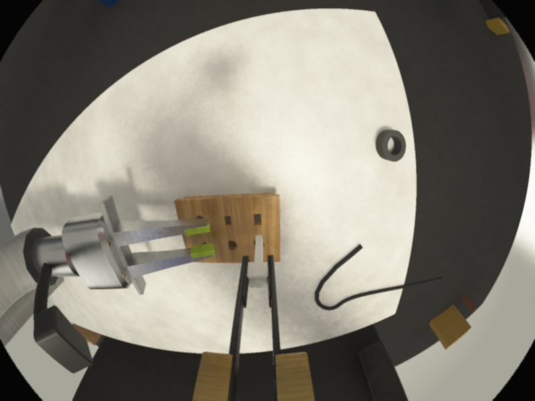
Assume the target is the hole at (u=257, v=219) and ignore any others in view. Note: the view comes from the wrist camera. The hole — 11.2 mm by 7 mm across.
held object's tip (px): (259, 239)
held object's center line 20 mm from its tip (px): (258, 256)
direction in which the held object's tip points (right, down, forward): [-0.01, -0.49, 0.87]
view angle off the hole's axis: 25 degrees
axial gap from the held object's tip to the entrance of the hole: 16.9 mm
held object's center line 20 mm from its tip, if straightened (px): (258, 253)
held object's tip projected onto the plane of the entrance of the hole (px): (259, 230)

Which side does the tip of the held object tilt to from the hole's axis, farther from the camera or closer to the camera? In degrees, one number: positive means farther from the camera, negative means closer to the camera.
-10

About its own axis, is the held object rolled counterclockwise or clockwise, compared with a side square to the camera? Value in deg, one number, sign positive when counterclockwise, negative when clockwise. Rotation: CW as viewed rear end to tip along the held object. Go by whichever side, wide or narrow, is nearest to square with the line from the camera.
5

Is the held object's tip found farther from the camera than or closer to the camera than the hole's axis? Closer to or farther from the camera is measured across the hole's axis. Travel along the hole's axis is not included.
farther
